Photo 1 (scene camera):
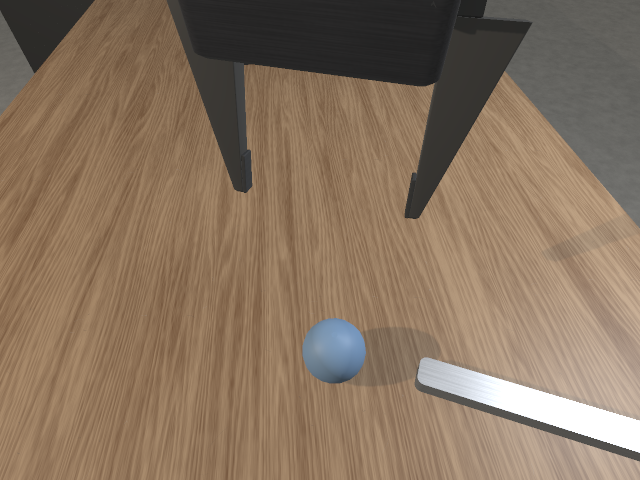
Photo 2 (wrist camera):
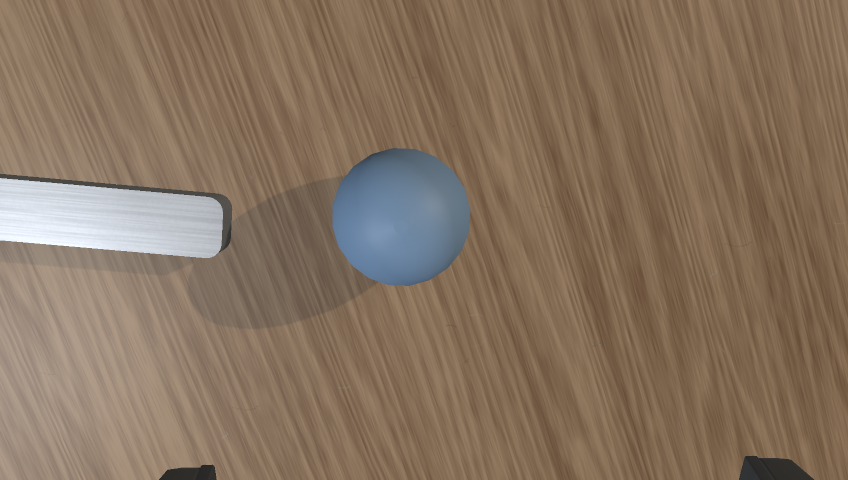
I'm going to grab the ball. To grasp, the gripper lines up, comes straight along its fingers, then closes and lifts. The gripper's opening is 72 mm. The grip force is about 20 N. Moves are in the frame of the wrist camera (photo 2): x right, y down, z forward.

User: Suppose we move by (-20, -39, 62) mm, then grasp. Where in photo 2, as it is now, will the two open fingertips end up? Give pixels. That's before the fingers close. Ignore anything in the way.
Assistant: (213, 213) and (527, 211)

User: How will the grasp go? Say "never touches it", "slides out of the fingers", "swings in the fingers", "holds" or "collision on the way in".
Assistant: never touches it
